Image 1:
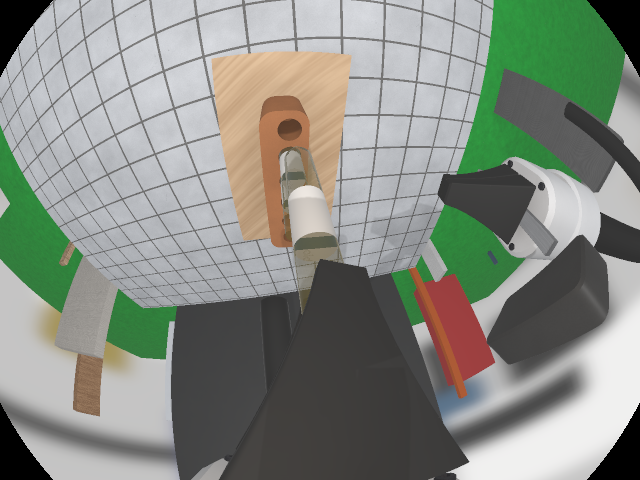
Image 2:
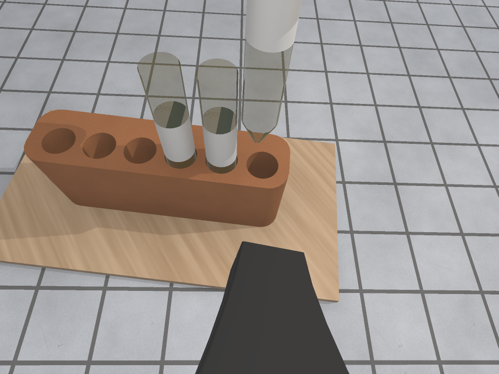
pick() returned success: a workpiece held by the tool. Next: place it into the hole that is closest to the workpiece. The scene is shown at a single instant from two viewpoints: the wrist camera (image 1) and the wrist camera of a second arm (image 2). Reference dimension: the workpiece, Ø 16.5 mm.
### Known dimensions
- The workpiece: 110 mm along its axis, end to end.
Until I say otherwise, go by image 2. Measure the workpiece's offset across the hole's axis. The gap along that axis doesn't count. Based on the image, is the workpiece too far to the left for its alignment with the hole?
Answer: Yes

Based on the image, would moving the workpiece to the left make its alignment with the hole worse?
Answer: Yes

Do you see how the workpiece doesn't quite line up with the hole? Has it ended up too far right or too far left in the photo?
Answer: It's ended up too far left.

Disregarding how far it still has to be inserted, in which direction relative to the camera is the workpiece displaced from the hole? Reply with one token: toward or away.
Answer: toward

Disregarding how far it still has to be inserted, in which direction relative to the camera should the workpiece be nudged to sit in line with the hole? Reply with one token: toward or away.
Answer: away

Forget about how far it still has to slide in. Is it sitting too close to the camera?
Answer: Yes
